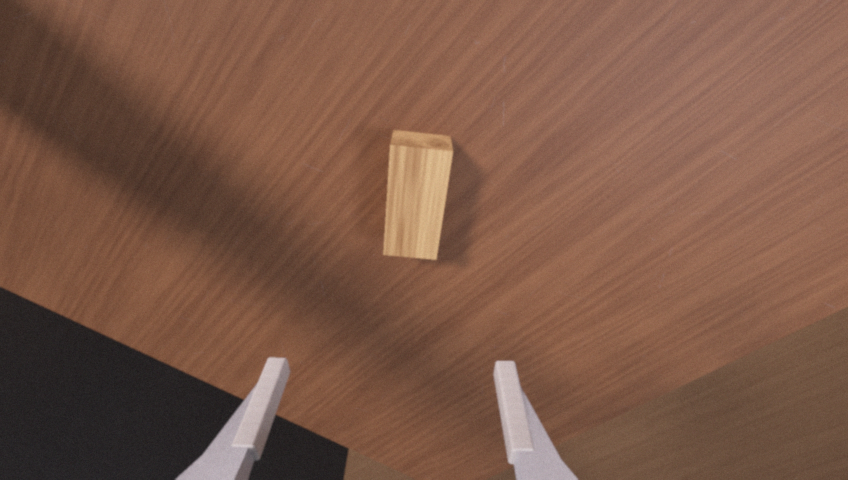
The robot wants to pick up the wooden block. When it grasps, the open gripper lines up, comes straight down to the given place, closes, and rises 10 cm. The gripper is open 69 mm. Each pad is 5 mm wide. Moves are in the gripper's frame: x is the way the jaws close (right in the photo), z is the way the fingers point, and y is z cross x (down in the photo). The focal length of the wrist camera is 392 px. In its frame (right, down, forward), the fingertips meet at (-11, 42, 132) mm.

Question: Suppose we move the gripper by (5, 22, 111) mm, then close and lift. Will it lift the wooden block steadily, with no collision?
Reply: Yes.
